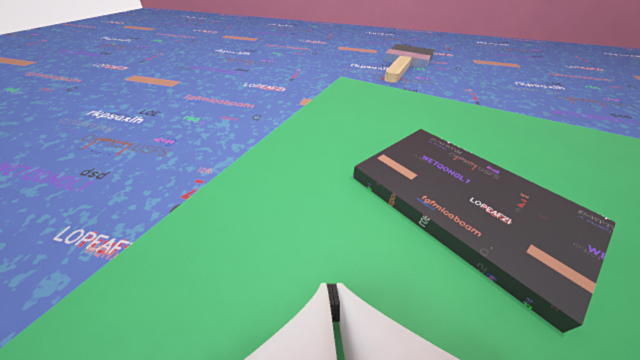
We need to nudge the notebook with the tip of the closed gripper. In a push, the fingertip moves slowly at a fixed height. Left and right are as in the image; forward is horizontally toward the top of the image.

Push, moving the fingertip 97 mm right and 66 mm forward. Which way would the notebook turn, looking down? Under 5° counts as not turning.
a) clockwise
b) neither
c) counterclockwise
b
